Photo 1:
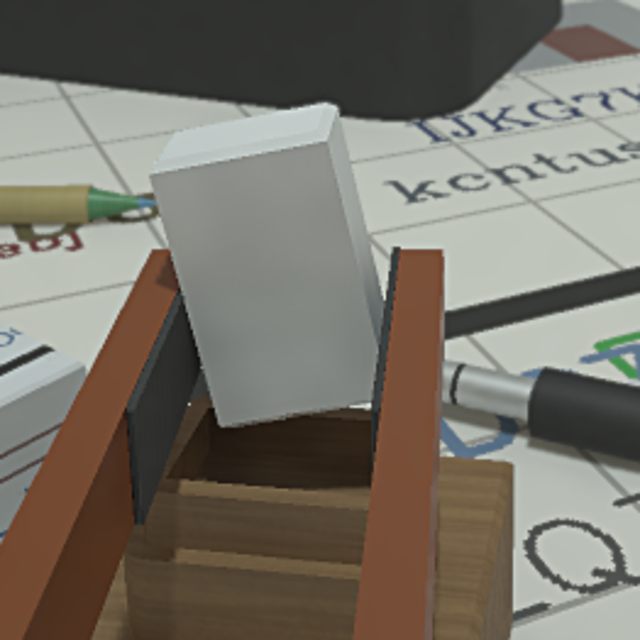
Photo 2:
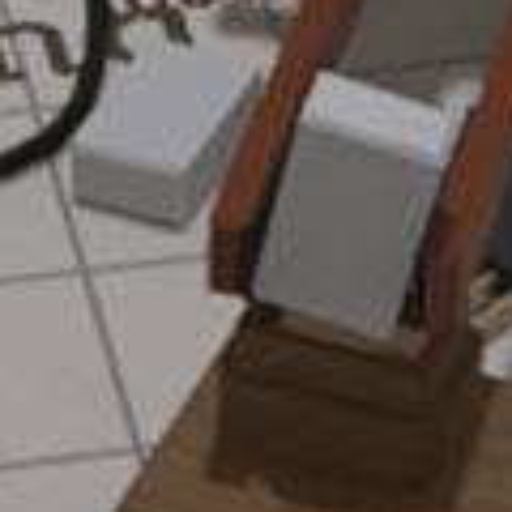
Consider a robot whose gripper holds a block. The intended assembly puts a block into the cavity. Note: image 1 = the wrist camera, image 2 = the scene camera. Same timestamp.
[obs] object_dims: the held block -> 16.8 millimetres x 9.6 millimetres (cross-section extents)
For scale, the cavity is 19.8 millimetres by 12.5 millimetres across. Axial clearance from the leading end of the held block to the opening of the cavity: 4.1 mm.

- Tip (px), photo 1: [312, 393]
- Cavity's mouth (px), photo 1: [284, 449]
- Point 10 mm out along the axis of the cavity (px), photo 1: [280, 358]
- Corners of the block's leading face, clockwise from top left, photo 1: [244, 386], [388, 360], [383, 400], [232, 427]
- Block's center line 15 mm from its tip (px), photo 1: [276, 258]
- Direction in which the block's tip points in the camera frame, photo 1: [0.20, 0.95, 0.26]
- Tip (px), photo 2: [327, 298]
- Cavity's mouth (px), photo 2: [353, 310]
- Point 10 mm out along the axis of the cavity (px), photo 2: [356, 243]
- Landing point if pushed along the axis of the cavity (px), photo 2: [326, 325]
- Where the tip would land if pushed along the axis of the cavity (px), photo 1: [313, 429]

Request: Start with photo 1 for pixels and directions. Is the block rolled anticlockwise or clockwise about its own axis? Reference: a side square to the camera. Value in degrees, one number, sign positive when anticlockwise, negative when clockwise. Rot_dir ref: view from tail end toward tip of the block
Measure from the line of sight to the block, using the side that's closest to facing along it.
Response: -14

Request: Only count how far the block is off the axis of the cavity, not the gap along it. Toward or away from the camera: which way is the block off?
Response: Away from the camera

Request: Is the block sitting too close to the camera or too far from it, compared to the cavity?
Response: Too far

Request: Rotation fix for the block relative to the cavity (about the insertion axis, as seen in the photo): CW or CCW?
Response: CW

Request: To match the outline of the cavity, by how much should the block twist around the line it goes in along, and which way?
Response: Clockwise, 8°.

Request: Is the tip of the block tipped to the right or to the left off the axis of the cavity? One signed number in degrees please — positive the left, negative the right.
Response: -11

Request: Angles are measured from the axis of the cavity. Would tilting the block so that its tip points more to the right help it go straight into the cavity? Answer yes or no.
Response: no

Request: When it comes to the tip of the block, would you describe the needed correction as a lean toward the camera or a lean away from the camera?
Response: Away

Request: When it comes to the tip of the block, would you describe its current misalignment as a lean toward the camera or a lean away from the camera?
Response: Toward
